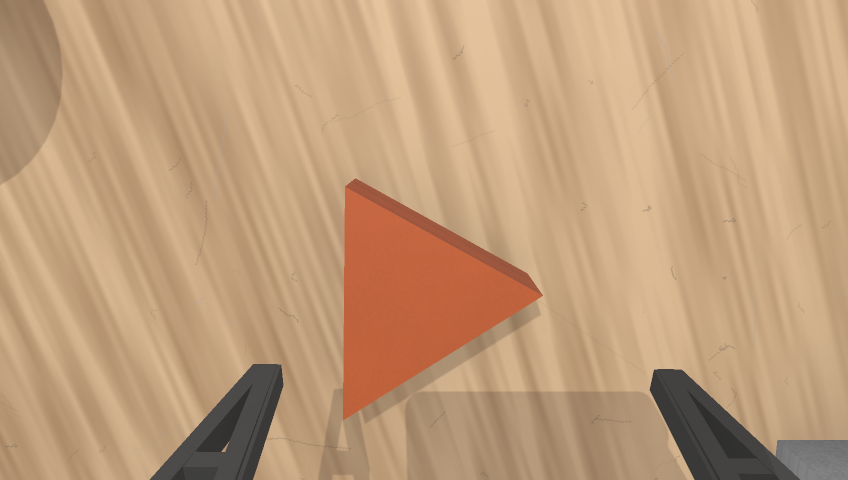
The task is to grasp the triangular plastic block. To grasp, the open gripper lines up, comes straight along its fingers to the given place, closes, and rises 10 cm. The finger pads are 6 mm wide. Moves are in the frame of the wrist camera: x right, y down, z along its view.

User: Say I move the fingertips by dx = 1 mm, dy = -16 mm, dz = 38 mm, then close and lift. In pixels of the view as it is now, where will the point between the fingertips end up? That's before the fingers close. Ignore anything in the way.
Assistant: (460, 287)

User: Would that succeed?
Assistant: Yes.

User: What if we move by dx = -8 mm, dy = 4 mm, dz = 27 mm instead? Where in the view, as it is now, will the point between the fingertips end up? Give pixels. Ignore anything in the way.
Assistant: (427, 370)
